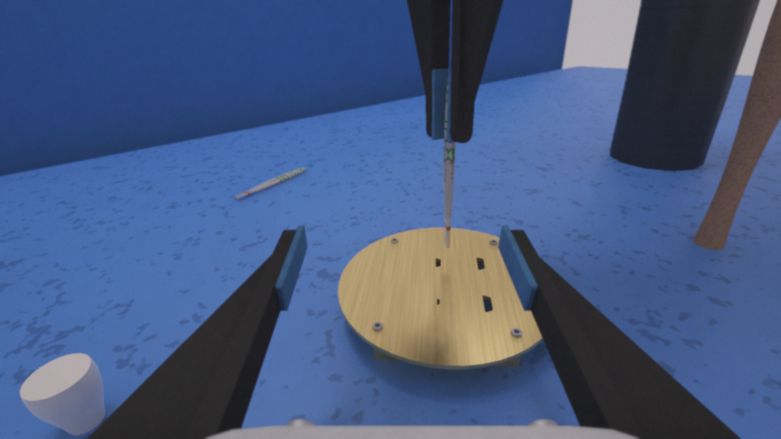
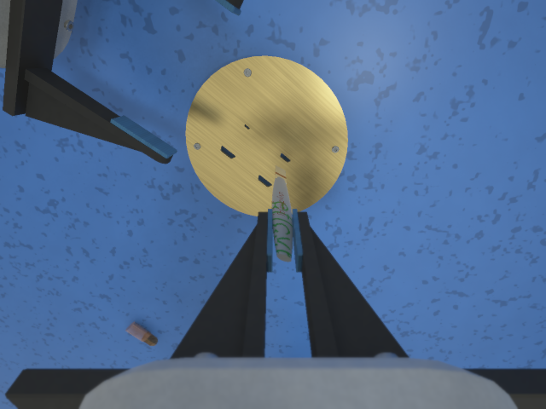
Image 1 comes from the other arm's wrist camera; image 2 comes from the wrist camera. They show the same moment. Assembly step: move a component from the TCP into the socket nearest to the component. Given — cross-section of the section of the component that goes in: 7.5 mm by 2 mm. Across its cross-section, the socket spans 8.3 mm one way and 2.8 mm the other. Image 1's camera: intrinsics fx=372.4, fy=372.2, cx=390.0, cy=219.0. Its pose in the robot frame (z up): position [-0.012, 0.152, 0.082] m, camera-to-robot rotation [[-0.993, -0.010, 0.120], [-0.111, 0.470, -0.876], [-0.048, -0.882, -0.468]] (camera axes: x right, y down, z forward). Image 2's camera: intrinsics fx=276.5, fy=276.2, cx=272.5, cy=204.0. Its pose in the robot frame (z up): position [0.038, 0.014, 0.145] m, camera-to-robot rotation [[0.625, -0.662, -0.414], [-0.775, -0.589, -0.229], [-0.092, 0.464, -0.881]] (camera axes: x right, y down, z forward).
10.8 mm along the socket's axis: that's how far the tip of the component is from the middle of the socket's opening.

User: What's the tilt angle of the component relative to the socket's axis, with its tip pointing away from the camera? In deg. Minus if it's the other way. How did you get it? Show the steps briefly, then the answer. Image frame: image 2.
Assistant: If it were straight, the component would be seen about 21° from end-on
It's seen about 25° from end-on
Its tail end leans 25 - 21 = 4° away from the camera, so its tip points towards the camera
Answer: -4
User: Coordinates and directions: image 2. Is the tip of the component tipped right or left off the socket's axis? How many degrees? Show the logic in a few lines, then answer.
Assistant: Tip at [279, 168]
50 mm back along its center line: [281, 212]
If it were straight, that would be at [272, 205]
The difference has a component of 10.6 px right
At about 2.06 px/mm, that's 10.6 / 2.06 = 5.1 mm
Its tail end leans asin(5.1 / 50) = 6° that way, so its tip points left
Answer: left, 6 degrees
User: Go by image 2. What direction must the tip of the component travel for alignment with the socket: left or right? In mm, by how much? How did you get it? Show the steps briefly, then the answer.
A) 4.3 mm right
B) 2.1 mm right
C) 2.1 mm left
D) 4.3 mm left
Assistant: Tip at [279, 168], socket at [285, 158]
Gap along the axis ≈ 10.8 mm
Pushed straight in, it lands at [280, 163]
Its miss has a component of 3.1 px left
Scale that way ≈ 1.49 px/mm
Offset = 3.1 / 1.49 = 2.1 mm
Answer: B
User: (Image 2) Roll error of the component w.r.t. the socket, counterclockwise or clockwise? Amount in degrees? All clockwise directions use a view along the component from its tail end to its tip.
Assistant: counterclockwise, 9 degrees
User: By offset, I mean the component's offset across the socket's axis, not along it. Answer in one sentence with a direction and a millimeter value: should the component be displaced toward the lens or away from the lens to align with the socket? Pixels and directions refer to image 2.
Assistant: It should be displaced 4.1 mm toward the lens.
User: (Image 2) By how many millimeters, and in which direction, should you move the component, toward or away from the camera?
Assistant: 4.1 mm toward the camera
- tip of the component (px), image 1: [447, 245]
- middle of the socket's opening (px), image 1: [438, 262]
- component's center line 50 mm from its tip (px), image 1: [449, 150]
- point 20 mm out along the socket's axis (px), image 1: [438, 230]
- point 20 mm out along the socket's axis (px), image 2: [283, 168]
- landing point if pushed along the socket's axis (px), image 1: [446, 262]
